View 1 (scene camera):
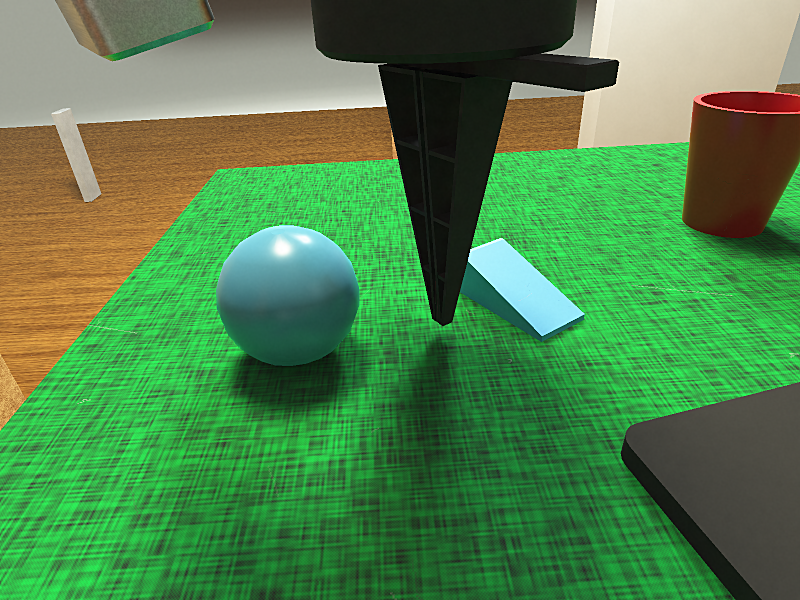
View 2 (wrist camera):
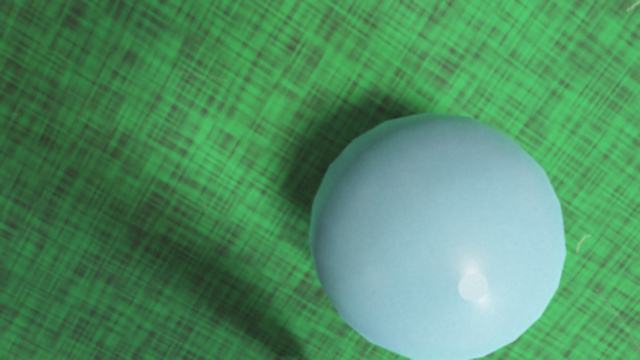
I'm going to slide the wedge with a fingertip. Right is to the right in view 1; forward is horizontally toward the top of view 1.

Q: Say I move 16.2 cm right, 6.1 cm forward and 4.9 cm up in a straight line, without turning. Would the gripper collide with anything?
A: No
